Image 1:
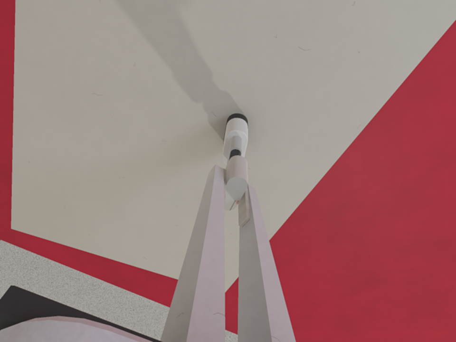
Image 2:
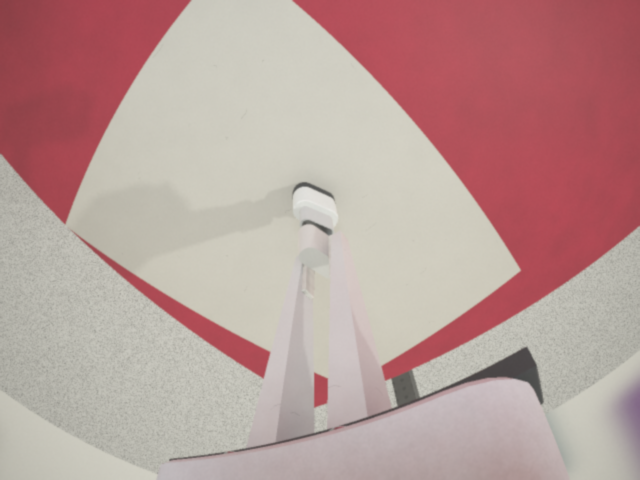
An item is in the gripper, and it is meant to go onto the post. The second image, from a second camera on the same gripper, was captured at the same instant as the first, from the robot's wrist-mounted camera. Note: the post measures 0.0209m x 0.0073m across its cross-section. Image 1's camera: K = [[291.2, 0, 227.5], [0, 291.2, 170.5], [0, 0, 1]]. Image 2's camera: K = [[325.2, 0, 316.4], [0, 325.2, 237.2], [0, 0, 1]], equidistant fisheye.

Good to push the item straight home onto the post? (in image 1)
Not yet. Twist the item 12° counterclockwise, as seen from its tail end. Then push it straight on.
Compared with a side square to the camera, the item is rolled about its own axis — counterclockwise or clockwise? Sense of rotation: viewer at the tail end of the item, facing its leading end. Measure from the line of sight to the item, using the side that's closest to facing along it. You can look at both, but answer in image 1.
clockwise
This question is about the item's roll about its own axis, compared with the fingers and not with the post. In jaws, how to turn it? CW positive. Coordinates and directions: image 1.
+14°
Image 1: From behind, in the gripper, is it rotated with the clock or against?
against
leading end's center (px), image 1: (233, 171)
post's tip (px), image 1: (233, 161)
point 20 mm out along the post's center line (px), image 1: (232, 181)
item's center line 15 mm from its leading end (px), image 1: (232, 188)
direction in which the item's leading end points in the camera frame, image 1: [0.04, -0.59, 0.81]
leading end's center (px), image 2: (318, 239)
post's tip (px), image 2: (317, 228)
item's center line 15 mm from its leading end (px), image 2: (320, 257)
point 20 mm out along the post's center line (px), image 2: (319, 250)
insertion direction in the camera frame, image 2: [-0.06, -0.57, 0.82]
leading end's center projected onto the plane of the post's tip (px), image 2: (317, 228)
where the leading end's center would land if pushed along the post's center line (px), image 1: (234, 161)
